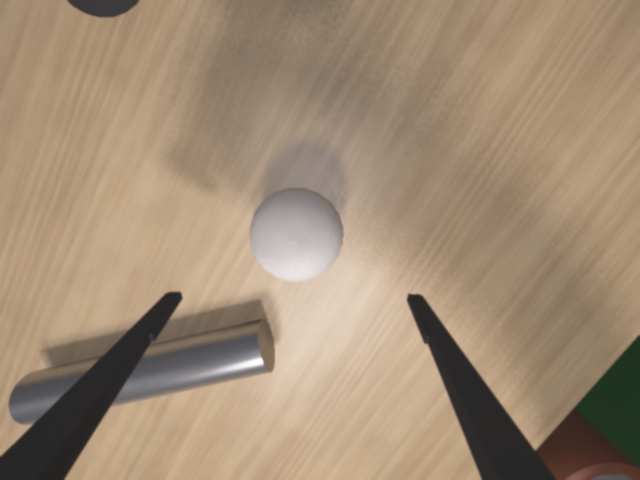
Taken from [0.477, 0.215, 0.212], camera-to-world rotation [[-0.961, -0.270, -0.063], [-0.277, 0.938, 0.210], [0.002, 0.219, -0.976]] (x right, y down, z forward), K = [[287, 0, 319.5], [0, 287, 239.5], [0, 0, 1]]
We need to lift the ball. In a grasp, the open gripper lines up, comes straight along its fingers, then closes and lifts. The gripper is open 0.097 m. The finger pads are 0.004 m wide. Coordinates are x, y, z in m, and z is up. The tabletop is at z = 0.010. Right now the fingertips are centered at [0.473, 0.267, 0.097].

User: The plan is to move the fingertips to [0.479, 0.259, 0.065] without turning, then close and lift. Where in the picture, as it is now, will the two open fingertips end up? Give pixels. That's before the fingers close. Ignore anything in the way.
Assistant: [201, 254] and [384, 256]

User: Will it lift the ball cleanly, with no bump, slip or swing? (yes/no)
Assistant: no

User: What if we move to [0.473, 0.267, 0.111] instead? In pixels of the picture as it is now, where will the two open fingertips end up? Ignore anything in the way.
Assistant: [164, 309] and [418, 312]
